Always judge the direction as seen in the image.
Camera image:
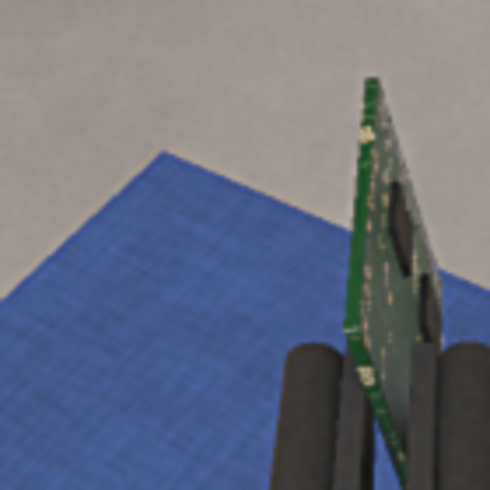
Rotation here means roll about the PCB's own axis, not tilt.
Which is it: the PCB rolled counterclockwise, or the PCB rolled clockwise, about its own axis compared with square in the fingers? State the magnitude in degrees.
counterclockwise, 11°
